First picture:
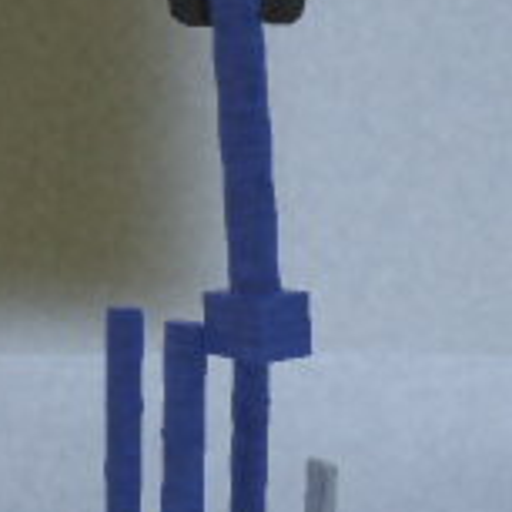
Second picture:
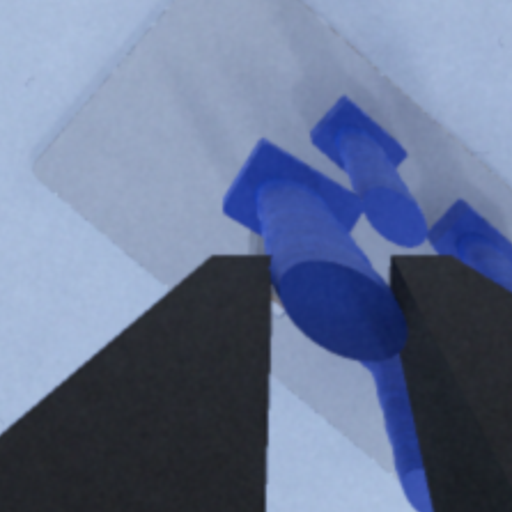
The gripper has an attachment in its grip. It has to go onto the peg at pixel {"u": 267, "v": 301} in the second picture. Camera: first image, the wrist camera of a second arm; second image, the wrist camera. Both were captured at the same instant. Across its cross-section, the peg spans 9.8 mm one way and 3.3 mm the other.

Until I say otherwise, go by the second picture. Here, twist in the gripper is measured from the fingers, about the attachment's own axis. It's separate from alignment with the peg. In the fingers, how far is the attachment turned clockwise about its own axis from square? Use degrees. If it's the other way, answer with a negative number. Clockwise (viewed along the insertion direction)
32
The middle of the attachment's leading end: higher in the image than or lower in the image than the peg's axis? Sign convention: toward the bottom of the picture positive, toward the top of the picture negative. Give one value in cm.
-2.71
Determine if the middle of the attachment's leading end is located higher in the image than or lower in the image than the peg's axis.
Higher
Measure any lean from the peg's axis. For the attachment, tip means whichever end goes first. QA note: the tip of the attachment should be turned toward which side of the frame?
Right
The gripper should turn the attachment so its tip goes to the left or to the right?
So the tip goes to the right.
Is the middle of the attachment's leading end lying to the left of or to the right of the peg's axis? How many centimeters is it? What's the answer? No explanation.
Right, 0.41 cm
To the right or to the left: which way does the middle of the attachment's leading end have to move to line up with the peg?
Left
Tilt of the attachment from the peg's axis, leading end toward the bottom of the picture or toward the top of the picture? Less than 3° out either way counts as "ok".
Down
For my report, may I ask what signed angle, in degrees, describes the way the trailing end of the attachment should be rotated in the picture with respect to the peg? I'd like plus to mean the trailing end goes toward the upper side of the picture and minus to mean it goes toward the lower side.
-5°
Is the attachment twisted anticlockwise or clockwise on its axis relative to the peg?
Anticlockwise
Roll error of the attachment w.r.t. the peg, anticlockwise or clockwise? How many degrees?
Anticlockwise, 10°
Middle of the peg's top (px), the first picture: (322, 459)
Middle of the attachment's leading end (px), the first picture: (258, 354)
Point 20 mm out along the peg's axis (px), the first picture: (324, 370)
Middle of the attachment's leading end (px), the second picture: (289, 198)
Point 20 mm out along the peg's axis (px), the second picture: (266, 335)
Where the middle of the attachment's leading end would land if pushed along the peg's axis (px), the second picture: (287, 170)
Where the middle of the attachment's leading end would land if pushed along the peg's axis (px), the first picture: (255, 479)
